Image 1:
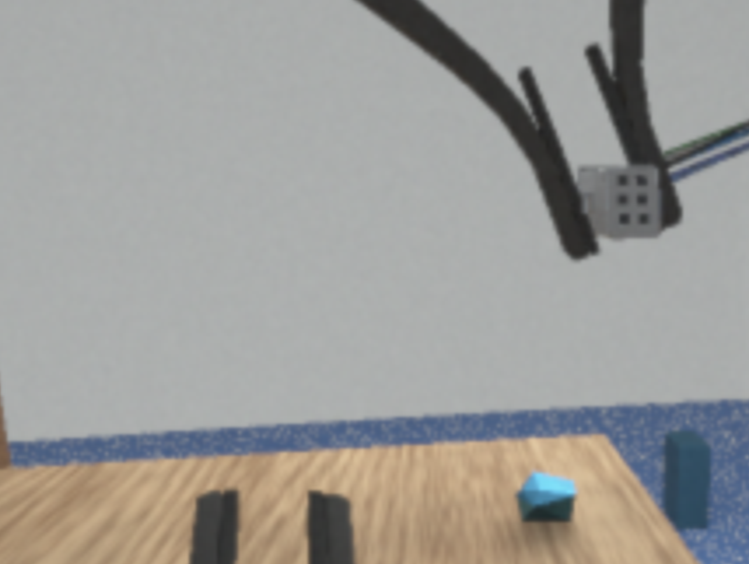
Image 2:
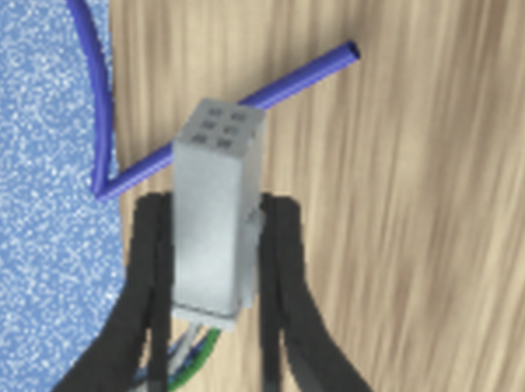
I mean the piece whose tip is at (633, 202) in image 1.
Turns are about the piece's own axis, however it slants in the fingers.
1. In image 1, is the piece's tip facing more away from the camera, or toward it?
Toward
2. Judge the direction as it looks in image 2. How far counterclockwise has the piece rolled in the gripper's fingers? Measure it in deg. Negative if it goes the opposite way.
-17
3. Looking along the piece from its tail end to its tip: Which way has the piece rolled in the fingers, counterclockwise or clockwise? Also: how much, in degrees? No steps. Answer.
Counterclockwise, 17 degrees
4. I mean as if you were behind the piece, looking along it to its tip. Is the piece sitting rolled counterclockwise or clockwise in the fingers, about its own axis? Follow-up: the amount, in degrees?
Counterclockwise, 17 degrees
